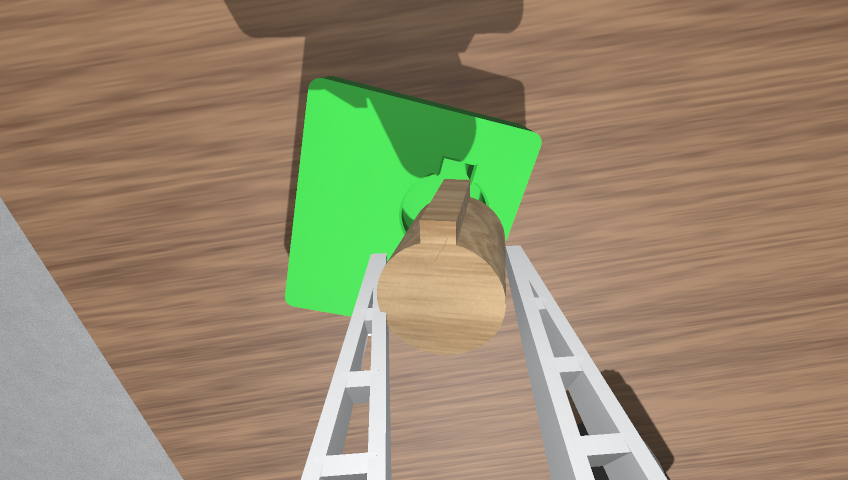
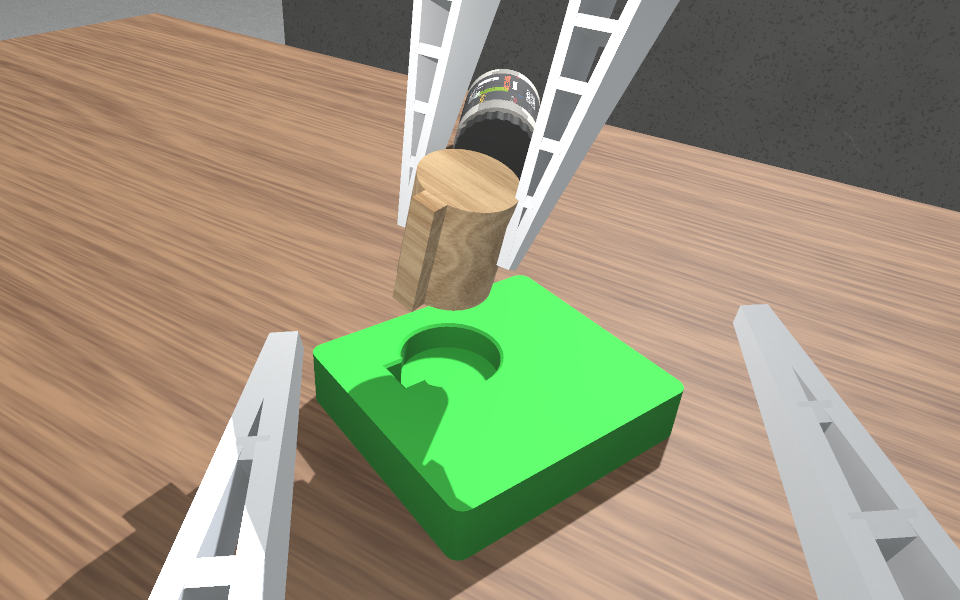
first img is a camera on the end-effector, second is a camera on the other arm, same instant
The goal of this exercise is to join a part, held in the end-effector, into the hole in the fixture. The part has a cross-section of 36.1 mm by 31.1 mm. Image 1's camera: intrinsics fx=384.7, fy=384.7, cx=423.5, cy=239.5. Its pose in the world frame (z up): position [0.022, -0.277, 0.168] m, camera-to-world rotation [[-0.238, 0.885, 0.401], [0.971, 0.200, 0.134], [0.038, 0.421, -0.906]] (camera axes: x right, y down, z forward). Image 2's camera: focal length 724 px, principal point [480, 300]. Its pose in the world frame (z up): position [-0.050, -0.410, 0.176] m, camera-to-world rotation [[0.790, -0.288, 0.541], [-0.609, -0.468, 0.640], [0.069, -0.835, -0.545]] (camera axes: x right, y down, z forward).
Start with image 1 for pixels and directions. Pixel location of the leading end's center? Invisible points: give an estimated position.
[457, 240]
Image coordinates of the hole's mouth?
[444, 215]
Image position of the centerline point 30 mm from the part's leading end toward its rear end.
[444, 285]
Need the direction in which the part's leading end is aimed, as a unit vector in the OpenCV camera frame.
[0.19, -0.38, 0.91]
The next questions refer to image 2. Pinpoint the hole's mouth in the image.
[450, 353]
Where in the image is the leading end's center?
[444, 276]
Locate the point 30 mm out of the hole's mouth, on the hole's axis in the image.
[455, 280]
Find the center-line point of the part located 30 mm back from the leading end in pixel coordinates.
[464, 201]
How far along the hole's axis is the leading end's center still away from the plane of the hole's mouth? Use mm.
33 mm
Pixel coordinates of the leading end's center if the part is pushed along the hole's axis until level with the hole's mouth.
[440, 356]
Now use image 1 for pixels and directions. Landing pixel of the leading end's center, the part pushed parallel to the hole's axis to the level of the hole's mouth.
[447, 206]
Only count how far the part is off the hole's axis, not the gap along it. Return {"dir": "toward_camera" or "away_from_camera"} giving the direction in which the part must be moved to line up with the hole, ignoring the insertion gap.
{"dir": "away_from_camera"}
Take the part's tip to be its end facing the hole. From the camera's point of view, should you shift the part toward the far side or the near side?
The far side
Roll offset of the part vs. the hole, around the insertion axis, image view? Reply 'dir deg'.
ccw 15.8
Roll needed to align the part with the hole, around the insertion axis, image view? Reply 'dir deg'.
cw 15.8
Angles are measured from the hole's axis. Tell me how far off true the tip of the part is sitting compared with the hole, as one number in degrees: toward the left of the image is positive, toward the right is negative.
-12.1°
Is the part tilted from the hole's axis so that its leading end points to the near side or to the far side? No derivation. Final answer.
Far side
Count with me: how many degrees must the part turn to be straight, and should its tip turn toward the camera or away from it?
5.4 degrees, toward the camera.
